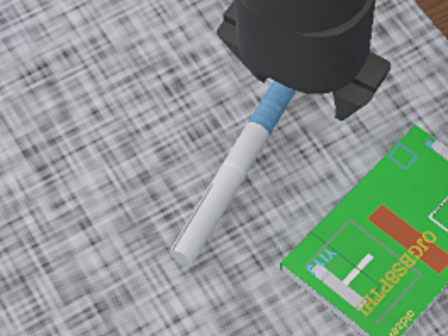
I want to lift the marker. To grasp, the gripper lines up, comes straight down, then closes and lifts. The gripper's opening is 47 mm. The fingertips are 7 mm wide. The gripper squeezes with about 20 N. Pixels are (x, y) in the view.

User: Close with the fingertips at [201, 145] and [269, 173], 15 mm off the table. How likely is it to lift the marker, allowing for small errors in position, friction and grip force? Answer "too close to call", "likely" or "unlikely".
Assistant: unlikely
